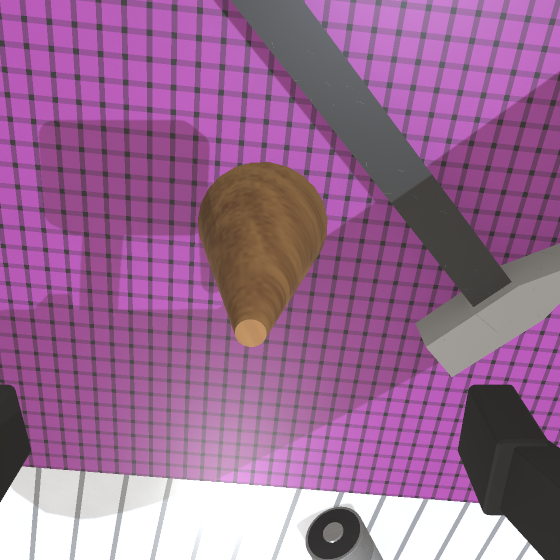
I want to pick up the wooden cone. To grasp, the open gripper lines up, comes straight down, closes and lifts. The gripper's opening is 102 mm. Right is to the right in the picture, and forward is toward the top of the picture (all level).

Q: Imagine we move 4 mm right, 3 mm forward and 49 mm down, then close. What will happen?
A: It's held firmly, and lifts cleanly.

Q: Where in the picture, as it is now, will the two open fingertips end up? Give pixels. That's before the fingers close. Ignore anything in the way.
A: (103, 310) and (428, 309)

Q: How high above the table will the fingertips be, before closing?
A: 68 mm

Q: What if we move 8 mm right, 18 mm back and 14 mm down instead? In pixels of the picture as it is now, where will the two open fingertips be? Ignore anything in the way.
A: (91, 436) and (468, 437)

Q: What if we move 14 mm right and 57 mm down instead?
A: (143, 306) and (453, 305)
